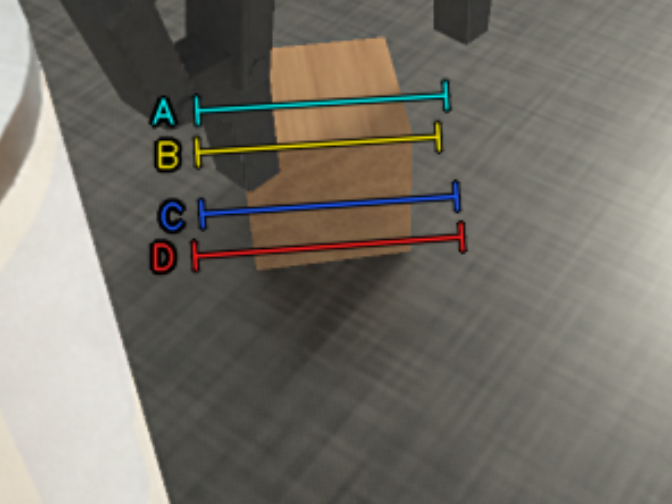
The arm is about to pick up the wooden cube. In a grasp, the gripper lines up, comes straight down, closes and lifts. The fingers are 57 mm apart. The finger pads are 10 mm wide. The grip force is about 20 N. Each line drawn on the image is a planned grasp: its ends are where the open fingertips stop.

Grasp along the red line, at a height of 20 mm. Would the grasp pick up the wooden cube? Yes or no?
No
